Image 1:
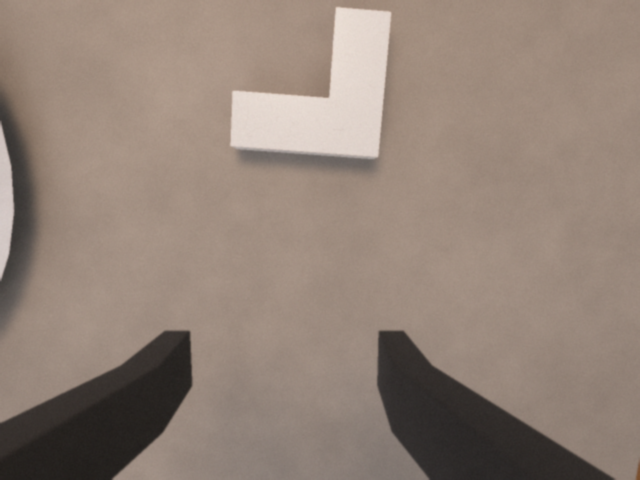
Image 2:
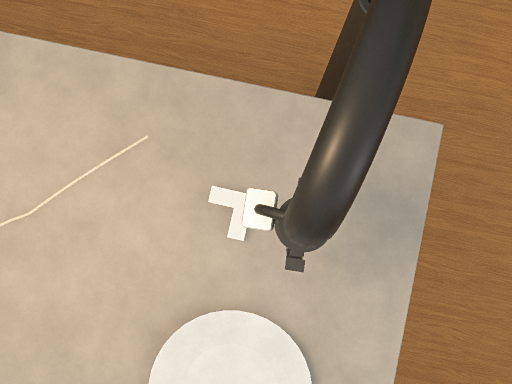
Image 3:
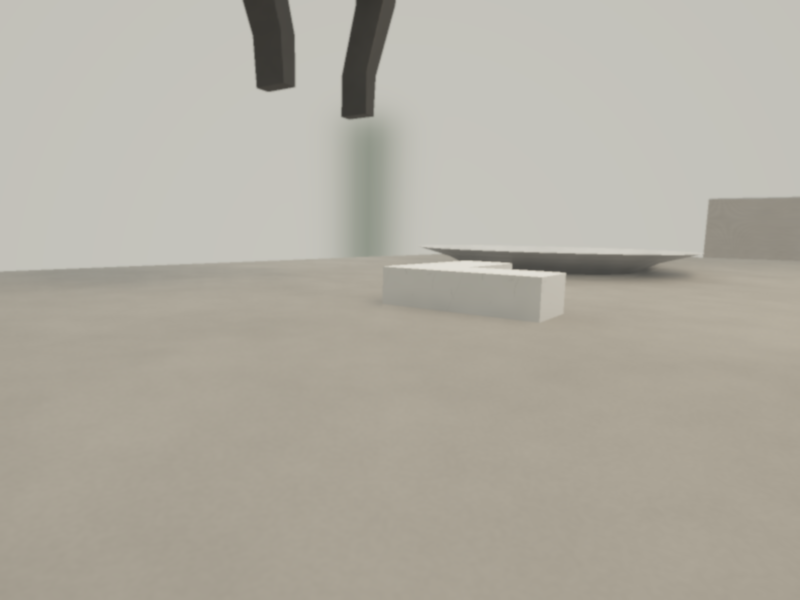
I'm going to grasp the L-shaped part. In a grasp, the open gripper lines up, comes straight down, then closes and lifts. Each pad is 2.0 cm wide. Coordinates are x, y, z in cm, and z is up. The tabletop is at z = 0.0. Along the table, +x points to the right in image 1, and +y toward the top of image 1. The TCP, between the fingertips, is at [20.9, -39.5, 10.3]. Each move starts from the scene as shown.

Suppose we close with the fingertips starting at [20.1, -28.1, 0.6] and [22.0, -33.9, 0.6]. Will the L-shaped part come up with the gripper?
Yes

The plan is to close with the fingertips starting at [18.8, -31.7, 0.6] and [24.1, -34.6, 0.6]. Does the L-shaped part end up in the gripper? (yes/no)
no

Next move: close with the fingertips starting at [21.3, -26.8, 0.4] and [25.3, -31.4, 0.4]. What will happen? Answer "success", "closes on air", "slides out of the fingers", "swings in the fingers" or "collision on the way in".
collision on the way in

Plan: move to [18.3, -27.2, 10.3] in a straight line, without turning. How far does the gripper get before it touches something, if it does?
All the way

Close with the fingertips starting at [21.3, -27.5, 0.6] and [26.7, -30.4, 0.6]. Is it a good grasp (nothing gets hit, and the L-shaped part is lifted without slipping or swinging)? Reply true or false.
true
